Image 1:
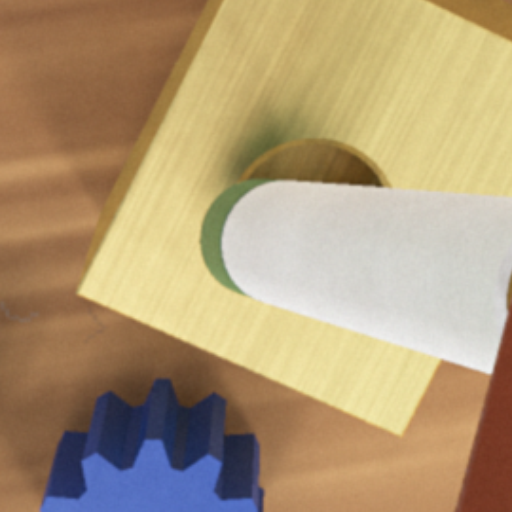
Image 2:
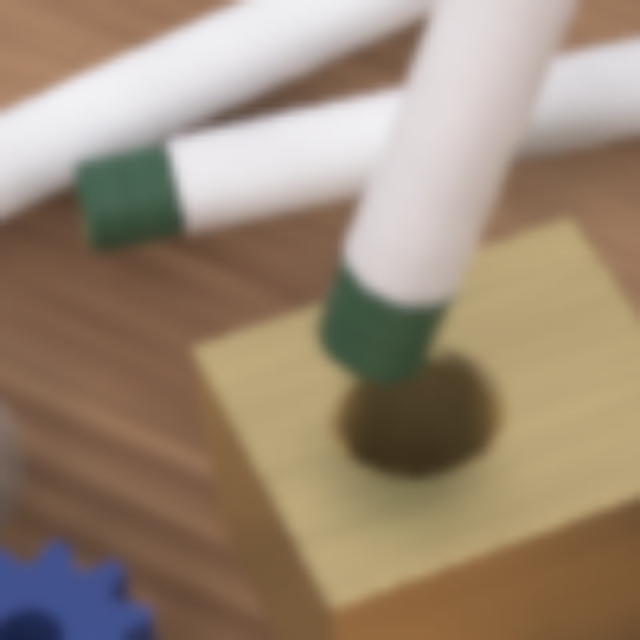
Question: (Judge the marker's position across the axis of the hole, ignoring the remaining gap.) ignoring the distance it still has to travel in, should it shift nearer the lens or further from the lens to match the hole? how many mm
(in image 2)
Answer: nearer the lens, 4.9 mm

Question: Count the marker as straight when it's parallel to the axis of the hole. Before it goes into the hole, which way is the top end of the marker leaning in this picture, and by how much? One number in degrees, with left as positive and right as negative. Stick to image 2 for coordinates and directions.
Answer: -19.5°

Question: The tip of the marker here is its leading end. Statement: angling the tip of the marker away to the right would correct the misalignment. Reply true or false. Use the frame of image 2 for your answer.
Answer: true

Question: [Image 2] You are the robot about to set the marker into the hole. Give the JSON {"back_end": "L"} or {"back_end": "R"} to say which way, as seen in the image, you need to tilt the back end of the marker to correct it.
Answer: {"back_end": "L"}

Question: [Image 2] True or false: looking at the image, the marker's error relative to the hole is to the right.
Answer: False
